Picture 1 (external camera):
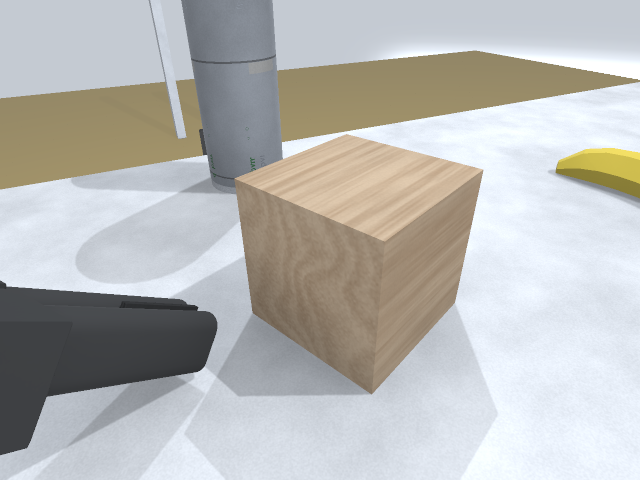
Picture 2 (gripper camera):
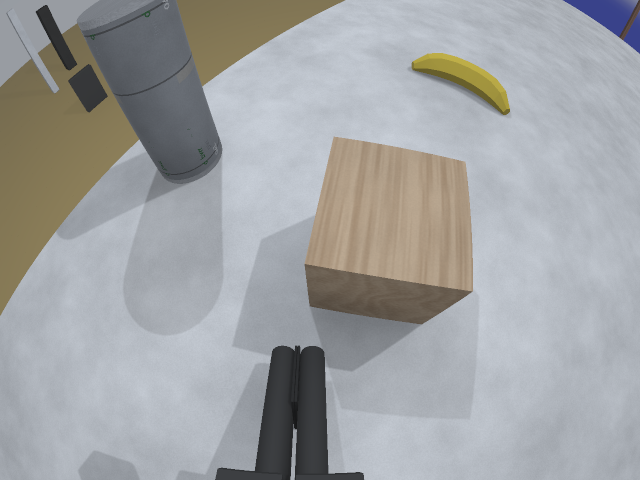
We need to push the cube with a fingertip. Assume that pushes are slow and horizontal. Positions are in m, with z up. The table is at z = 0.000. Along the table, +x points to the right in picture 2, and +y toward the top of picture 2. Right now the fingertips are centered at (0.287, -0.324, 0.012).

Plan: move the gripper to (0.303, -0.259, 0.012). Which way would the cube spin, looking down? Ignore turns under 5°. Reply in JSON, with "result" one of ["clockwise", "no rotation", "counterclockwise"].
{"result": "clockwise"}

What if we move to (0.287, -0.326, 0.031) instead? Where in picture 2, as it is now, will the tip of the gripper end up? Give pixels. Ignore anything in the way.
(295, 361)

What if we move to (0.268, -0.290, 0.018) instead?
(262, 292)

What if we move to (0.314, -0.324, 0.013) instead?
(354, 360)
